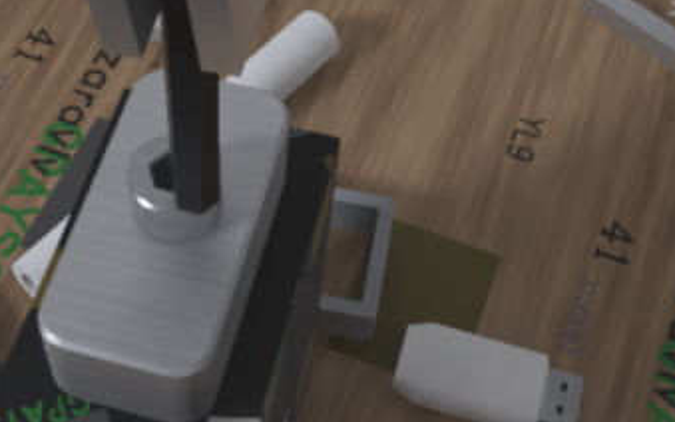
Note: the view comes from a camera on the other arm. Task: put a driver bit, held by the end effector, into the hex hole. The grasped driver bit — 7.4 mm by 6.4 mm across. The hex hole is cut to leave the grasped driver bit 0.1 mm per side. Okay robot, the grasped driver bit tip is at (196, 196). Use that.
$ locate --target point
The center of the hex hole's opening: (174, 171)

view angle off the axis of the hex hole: 34.1 degrees
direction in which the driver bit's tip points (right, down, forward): [0.01, 0.58, 0.82]
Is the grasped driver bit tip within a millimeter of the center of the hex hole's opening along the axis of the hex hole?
yes
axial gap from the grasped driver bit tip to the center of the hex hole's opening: 0.2 mm
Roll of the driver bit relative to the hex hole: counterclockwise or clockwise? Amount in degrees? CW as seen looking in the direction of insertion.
0.0 degrees
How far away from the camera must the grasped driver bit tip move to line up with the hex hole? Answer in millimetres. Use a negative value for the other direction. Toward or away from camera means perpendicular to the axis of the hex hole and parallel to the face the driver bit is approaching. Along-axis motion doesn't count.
+4.8
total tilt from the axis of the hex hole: 0.0 degrees
